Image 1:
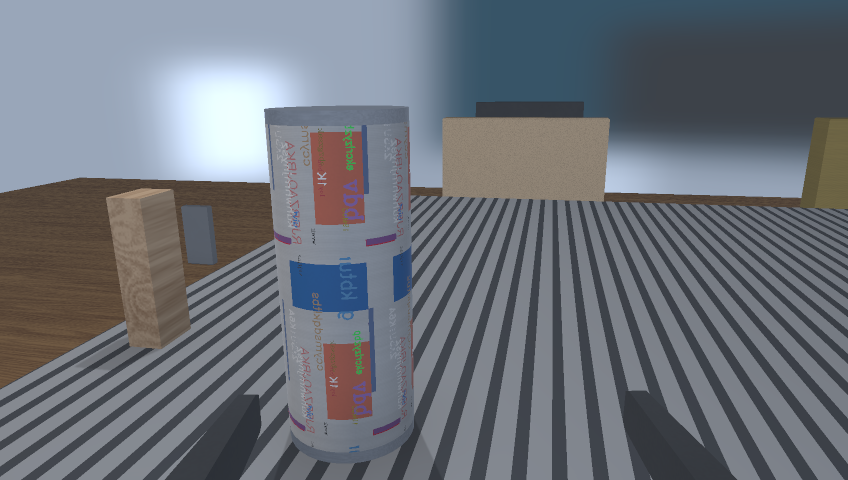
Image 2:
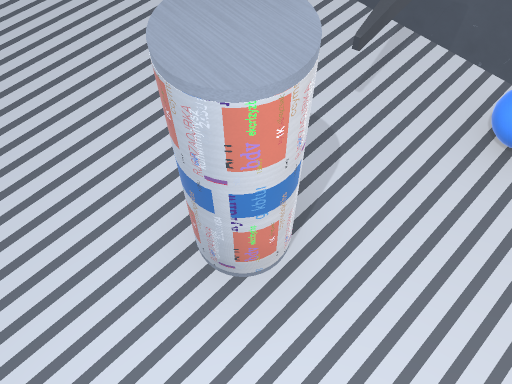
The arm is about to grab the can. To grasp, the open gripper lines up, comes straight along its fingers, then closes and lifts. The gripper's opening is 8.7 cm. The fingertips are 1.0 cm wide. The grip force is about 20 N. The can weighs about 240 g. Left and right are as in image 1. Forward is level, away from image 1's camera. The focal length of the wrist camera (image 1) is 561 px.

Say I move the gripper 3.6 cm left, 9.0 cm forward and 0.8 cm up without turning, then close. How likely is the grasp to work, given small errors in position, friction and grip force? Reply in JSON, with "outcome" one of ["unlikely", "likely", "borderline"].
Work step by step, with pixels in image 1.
Open fingertips: (231, 265) and (453, 263)
Their height above the table: 7.5 cm
Way in: clear.
The fingers overlap it by 2.1 cm from their tips.
Width at the pads: 5.1 cm
Once gripped, the pads press on it about 10° from head-on.
Weight: about 240 g
Center of mass: (346, 278)
The pads can hold that.
Answer: {"outcome": "likely"}

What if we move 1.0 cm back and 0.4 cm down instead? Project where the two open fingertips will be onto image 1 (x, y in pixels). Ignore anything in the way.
(249, 450) and (637, 446)
